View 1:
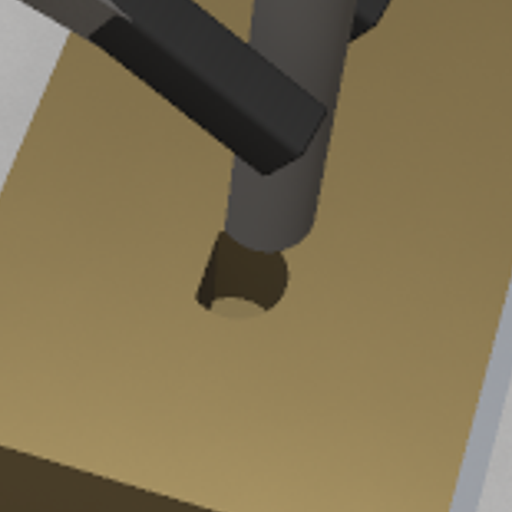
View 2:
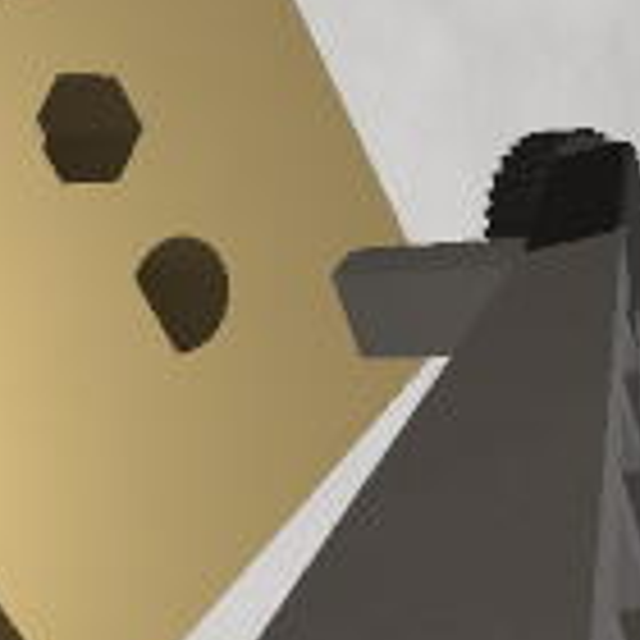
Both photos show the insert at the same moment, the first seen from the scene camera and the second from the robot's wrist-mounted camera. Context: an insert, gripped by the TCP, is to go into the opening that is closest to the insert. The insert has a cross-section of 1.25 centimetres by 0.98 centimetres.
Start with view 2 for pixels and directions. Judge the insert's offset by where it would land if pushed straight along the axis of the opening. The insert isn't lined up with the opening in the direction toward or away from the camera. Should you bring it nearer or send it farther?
Nearer
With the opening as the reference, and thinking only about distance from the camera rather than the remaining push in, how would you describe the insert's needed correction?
Closer to the camera
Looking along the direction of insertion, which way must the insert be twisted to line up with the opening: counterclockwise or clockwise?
counterclockwise
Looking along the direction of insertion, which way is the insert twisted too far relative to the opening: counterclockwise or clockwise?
clockwise
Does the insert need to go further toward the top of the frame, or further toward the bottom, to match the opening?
Further toward the top
